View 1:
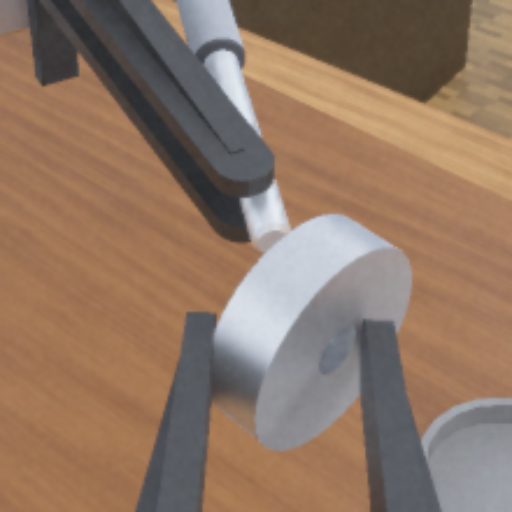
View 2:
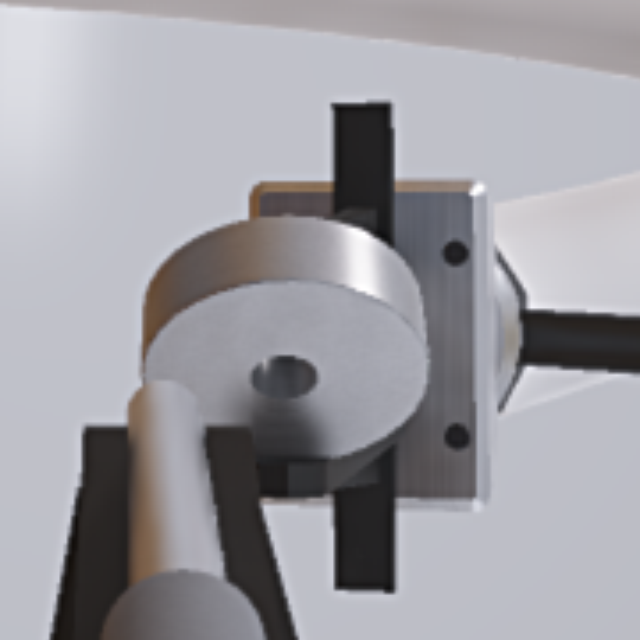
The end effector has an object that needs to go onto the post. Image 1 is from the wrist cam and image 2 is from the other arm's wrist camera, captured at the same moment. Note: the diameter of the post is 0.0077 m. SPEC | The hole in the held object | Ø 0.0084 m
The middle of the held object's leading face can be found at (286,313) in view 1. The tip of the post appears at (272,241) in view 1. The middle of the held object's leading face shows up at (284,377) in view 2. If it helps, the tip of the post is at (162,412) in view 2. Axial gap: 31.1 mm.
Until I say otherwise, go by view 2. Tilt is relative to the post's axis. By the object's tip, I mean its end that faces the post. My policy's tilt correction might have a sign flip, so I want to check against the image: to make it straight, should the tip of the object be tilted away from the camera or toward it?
The tip should be tilted toward the camera.

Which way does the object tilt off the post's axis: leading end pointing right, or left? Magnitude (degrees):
8.8 degrees left

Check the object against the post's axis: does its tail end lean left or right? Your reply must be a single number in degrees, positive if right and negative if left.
8.8

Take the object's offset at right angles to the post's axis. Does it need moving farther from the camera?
No.
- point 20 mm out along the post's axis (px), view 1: (296,323)
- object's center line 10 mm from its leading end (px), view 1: (335,348)
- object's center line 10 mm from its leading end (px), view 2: (281,316)
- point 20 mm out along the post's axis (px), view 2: (158,361)
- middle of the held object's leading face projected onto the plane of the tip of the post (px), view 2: (312,460)
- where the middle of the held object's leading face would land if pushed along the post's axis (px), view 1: (248,180)
